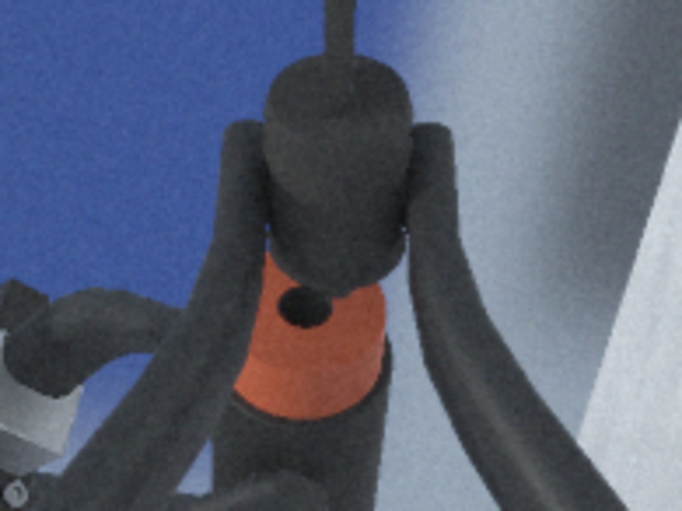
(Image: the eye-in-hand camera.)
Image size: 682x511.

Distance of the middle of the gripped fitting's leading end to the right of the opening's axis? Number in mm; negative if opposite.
+3.5
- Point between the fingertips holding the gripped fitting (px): [338, 147]
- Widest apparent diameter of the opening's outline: 57 px
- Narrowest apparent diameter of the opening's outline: 43 px
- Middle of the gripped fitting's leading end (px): [336, 287]
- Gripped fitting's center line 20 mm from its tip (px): [337, 159]
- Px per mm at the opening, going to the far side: 6.4

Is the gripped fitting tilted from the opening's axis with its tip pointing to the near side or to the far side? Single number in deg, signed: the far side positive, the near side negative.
-1
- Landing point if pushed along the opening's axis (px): [333, 317]
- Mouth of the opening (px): [305, 306]
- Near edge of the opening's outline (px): [303, 328]

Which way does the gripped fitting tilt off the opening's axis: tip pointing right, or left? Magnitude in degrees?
3° right
